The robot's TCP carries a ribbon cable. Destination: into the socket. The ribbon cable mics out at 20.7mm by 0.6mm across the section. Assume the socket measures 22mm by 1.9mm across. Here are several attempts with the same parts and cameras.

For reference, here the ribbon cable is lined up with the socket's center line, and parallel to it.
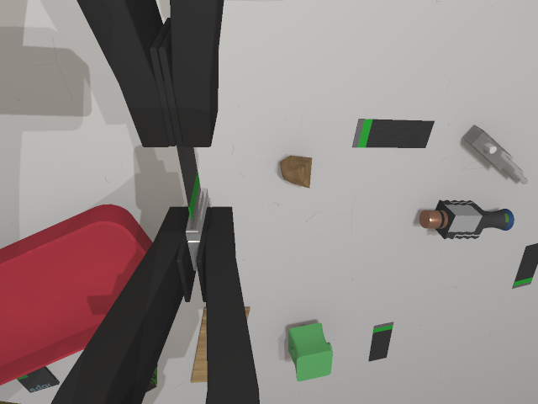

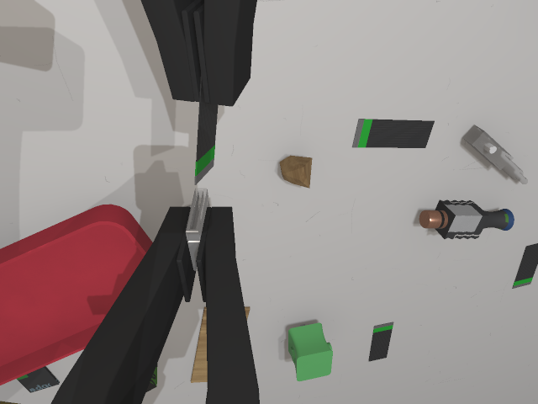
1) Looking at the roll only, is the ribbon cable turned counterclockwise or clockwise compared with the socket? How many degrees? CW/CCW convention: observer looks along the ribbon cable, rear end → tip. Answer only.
13° clockwise

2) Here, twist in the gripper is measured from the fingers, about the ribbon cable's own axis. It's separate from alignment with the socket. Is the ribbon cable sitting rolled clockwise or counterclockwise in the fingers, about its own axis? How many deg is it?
1° counterclockwise

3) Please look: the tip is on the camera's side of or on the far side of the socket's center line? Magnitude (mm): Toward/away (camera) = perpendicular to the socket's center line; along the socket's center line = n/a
16 mm to the far side

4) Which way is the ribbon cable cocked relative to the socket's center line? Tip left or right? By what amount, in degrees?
11° left

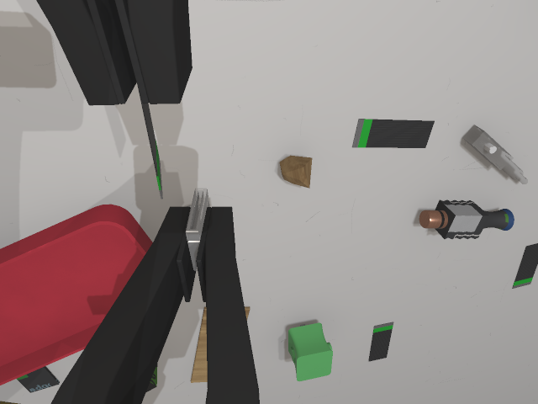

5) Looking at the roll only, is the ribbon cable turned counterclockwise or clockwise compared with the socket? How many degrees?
14° counterclockwise

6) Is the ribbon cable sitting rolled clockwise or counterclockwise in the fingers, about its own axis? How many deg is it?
14° counterclockwise

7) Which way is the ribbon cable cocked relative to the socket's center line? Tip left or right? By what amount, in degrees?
2° left

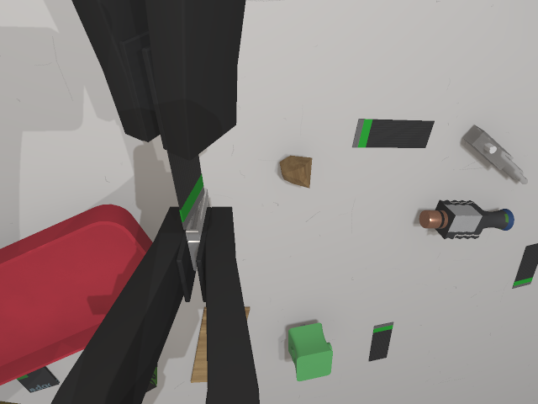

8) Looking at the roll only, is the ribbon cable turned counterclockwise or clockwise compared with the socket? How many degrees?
13° clockwise

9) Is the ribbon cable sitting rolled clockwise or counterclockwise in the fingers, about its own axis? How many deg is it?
19° counterclockwise

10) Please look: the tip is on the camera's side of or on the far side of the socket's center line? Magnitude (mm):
3 mm to the camera's side

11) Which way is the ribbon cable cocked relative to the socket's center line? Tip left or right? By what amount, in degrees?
0°

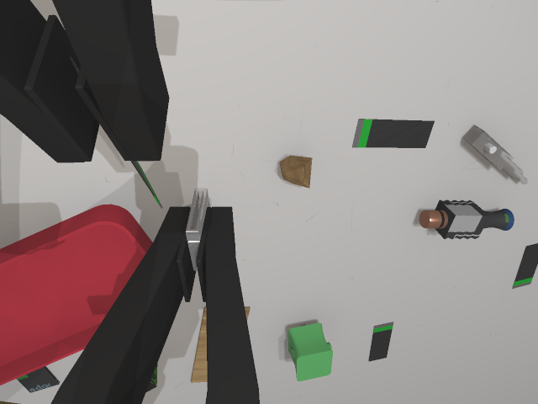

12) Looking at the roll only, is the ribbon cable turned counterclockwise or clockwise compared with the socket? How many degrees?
31° counterclockwise

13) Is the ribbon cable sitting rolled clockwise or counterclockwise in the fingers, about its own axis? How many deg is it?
31° counterclockwise

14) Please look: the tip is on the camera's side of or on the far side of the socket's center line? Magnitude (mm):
7 mm to the far side

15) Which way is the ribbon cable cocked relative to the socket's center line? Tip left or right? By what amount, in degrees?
8° right

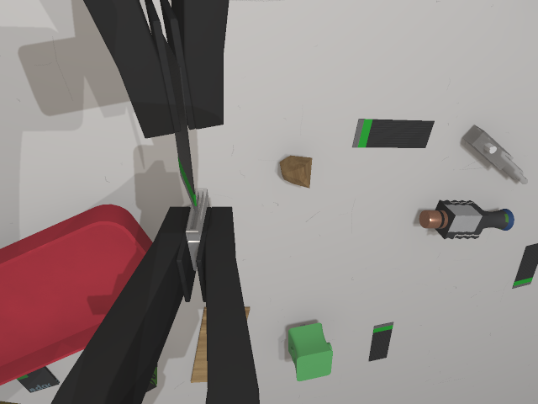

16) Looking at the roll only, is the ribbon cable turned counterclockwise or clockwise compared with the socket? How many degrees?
24° counterclockwise

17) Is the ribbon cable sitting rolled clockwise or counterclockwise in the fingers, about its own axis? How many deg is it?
5° counterclockwise

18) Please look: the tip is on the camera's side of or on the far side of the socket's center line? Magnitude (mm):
0 mm

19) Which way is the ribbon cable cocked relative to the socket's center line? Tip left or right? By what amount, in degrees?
2° left

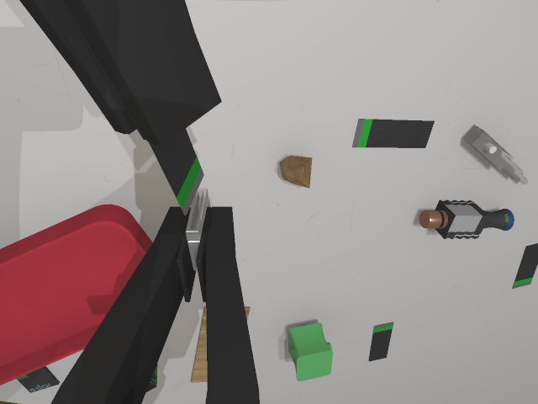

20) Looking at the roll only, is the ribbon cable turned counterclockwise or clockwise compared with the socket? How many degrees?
13° clockwise

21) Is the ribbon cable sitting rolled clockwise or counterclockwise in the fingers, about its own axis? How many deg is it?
29° counterclockwise

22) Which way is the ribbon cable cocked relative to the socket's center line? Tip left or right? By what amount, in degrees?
10° right
